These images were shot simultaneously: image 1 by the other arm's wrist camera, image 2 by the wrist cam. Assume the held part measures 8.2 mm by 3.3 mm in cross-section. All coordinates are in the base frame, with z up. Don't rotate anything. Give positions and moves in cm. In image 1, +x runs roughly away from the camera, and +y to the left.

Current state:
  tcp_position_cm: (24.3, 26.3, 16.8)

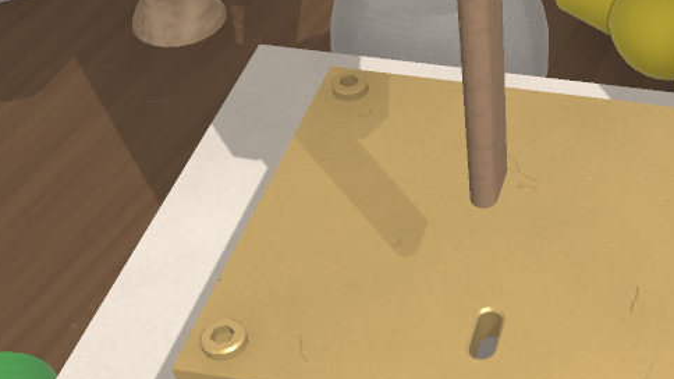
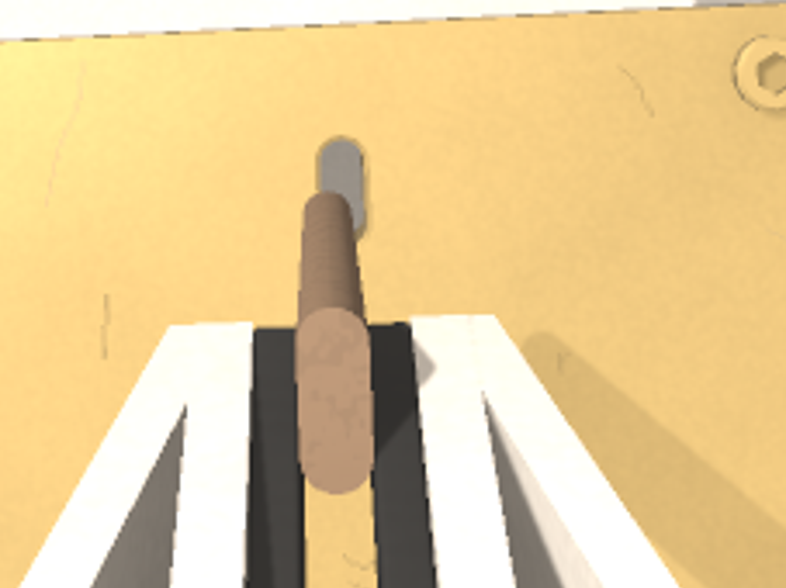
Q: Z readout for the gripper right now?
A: 16.8 cm
